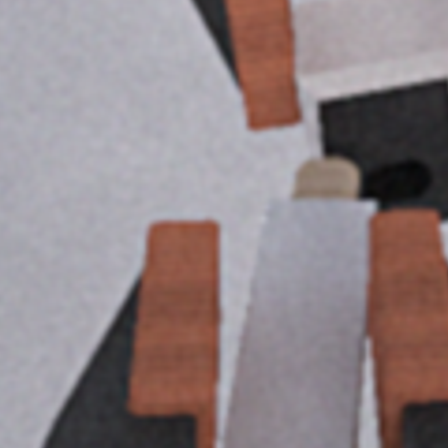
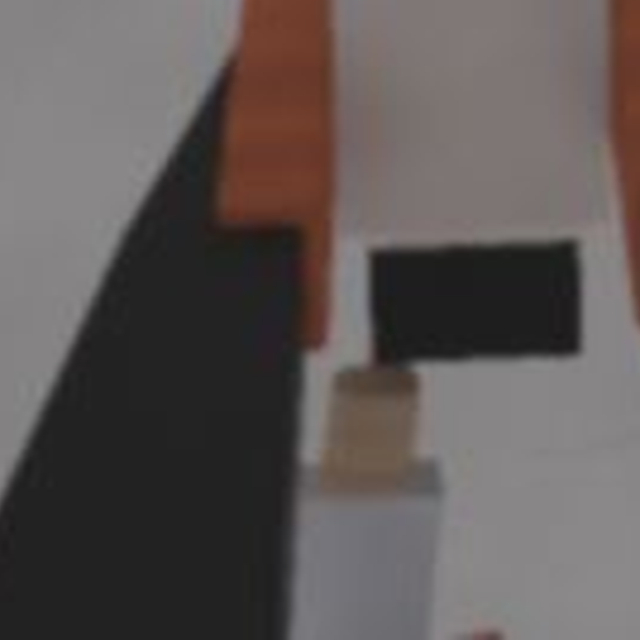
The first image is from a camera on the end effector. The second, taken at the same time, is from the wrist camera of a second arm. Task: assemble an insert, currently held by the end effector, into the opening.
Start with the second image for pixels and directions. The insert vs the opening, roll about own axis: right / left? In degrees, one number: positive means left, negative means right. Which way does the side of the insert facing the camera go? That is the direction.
-9

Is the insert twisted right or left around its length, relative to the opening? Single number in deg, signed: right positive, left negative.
9

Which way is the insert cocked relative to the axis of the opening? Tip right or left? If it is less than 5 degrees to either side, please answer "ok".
Right

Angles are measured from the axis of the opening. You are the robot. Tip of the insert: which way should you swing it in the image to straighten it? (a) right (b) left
b

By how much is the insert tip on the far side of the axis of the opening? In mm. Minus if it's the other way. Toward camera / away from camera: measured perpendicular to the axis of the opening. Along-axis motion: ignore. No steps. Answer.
-2.7

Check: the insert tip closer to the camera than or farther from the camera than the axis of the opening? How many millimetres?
Closer, 2.7 mm

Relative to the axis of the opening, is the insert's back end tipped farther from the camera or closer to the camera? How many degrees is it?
Farther, 1 degree

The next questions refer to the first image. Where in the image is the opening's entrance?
(398,181)

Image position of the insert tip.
(327,175)

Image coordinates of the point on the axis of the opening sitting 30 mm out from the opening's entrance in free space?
(432,432)

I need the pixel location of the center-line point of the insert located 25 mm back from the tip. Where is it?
(298,389)

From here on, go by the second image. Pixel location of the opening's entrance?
(476,314)

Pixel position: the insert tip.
(376,380)

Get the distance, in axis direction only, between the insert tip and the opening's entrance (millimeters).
1.8 mm

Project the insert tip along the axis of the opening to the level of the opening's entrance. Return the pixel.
(376,349)

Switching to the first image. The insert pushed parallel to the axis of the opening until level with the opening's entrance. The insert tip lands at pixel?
(326,163)

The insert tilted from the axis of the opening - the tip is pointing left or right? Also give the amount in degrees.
Right, 7 degrees

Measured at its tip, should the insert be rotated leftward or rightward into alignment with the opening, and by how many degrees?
Leftward, 7°

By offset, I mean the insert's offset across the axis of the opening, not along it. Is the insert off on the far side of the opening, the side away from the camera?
No

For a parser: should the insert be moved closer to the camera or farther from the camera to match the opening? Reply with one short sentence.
It should be moved farther from the camera.
